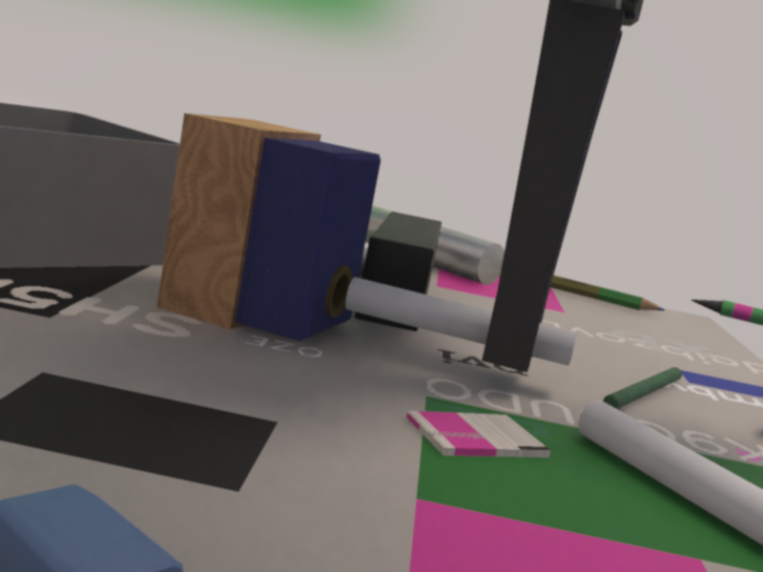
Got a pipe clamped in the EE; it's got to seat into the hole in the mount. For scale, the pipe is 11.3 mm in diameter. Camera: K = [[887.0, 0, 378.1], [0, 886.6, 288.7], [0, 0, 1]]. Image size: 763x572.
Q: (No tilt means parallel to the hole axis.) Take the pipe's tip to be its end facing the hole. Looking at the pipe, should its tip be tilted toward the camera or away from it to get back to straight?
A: away
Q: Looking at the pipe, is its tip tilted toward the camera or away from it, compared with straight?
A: toward
